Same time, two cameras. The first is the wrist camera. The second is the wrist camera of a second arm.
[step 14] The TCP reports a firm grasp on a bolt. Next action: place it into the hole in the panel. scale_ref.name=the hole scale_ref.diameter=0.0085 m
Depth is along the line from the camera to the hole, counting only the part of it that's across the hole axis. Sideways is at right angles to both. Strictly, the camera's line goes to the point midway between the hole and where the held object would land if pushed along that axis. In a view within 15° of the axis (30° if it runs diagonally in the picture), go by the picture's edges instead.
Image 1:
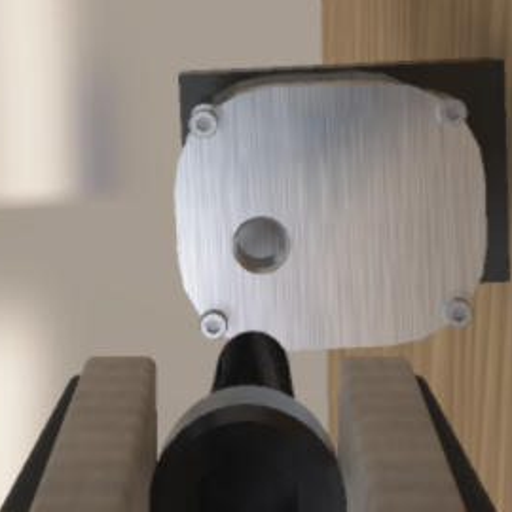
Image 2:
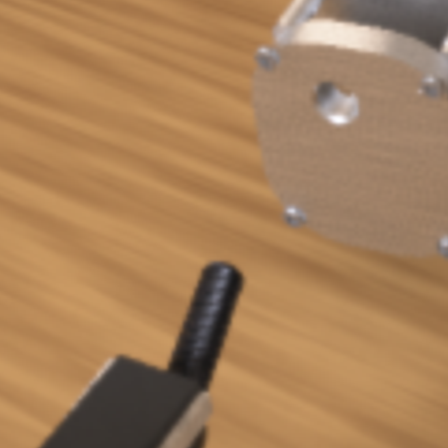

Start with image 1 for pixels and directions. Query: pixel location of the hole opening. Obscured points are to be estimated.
[261, 245]
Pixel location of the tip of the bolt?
[253, 366]
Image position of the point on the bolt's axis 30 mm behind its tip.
[249, 455]
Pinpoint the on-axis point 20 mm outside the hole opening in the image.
[265, 282]
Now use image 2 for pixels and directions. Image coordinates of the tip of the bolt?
[223, 276]
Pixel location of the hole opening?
[334, 102]
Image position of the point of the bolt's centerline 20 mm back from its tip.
[194, 358]
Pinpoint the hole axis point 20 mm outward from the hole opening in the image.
[292, 168]
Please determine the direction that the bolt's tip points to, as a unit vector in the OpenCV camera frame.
[0.08, -0.73, 0.68]
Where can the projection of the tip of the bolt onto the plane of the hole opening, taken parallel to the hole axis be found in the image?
[339, 93]
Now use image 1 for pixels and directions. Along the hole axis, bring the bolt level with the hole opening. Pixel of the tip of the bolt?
[246, 238]
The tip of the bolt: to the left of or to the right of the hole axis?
left
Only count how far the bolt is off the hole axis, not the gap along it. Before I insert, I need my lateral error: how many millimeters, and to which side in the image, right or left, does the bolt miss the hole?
2 mm, left
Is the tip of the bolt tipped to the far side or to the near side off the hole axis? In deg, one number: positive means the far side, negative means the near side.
+11
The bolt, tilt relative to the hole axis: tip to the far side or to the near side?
far side
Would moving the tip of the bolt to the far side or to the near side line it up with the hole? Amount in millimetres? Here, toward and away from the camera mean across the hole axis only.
far side, 1 mm
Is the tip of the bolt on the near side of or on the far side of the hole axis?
near side
